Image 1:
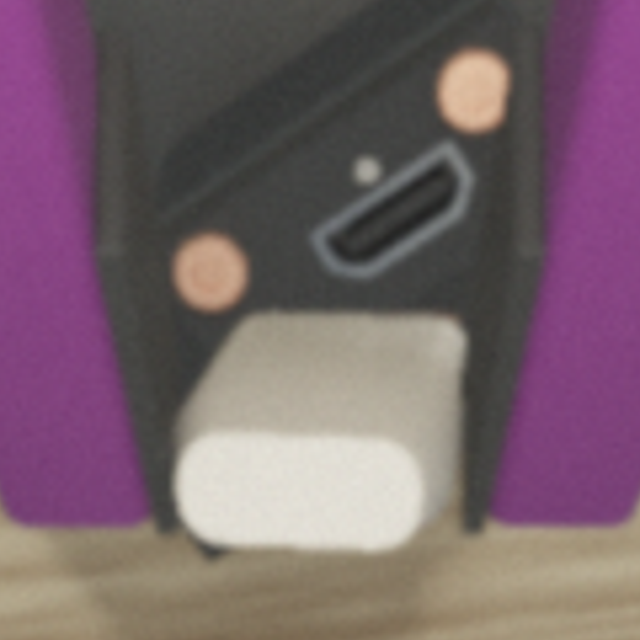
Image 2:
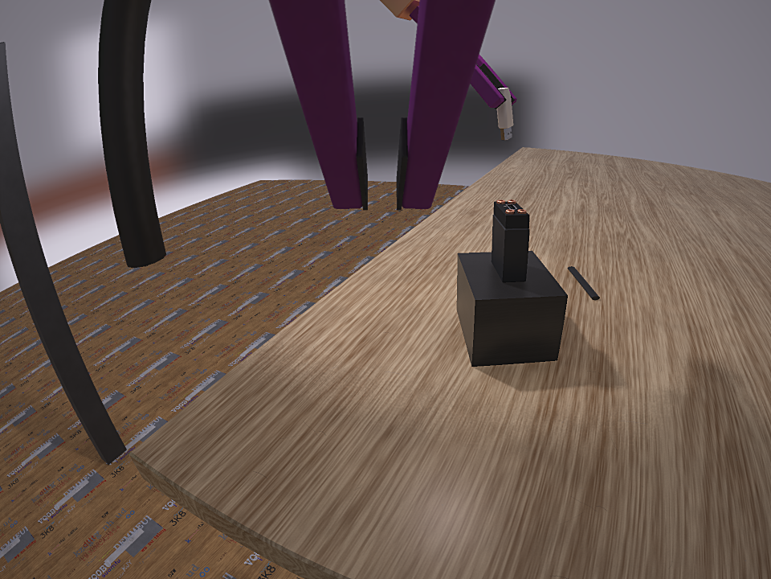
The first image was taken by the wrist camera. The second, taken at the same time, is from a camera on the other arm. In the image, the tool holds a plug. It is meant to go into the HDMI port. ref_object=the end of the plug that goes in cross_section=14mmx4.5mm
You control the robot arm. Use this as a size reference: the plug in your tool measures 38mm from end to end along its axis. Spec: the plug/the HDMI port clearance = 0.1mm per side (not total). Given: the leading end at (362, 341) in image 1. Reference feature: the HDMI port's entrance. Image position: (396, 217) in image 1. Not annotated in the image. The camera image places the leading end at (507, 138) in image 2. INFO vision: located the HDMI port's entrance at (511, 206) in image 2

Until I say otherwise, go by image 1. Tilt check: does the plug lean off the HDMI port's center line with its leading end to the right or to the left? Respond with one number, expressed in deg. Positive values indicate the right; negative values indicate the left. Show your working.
Leading end at (362, 341)
30 mm back along its center line: (315, 453)
If it were straight, that would be at (366, 479)
The difference has a component of 51.5 px to the left
At about 16.42 px/mm, that's 51.5 / 16.42 = 3.1 mm
Its tail end leans asin(3.1 / 30) = 6° that way, so its leading end points to the right
Answer: 6
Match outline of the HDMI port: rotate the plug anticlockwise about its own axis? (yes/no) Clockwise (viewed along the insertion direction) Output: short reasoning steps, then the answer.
Across its leading end, its midline runs from (267, 339) to (458, 344)
Matched to the HDMI port, that would run from (283, 392) to (444, 289)
So it's rolled about 33° clockwise
Answer: yes
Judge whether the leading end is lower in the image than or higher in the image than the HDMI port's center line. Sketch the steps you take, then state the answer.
Leading end at (362, 341), HDMI port at (396, 217)
Gap along the axis ≈ 53.8 mm
Pushed straight in, it lands at (358, 182)
Its miss has a component of 35.4 px toward the top of the picture
Scale that way ≈ 10.93 px/mm
Offset = 35.4 / 10.93 = 3.2 mm
Answer: higher
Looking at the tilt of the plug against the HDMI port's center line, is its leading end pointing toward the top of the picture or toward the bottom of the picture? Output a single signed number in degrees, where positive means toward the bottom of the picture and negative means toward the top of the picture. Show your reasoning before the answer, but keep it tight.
Leading end at (362, 341)
30 mm back along its center line: (315, 453)
If it were straight, that would be at (366, 479)
The difference has a component of 25.3 px toward the top of the picture
At about 15.96 px/mm, that's 25.3 / 15.96 = 1.6 mm
Its tail end leans asin(1.6 / 30) = 3° that way, so its leading end points toward the bottom of the picture
Answer: 3
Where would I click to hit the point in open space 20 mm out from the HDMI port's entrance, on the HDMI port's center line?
(401, 270)
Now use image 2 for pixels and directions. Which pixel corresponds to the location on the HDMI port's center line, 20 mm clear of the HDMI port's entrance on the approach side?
(512, 181)
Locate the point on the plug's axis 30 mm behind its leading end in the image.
(503, 99)
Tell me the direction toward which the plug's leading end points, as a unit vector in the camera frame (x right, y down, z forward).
[0.16, 0.86, 0.49]
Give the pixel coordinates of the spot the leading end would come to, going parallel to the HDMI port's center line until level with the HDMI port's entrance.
(506, 207)
